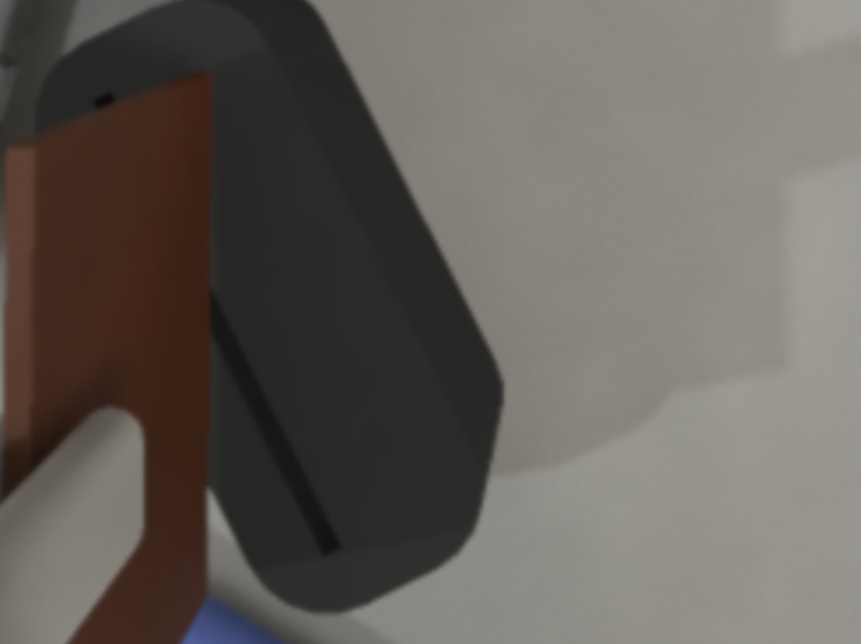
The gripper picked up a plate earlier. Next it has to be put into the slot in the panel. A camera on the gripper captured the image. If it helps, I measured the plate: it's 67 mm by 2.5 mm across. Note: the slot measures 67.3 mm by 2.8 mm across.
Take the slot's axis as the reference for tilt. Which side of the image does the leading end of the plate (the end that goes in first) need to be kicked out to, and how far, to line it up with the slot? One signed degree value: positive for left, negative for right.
-2.1°

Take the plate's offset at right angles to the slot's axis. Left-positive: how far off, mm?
1.2 mm

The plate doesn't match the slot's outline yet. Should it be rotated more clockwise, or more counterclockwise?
It should be rotated more counterclockwise.

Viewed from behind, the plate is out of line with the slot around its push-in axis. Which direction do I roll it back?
Counterclockwise

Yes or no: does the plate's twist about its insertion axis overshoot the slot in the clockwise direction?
Yes
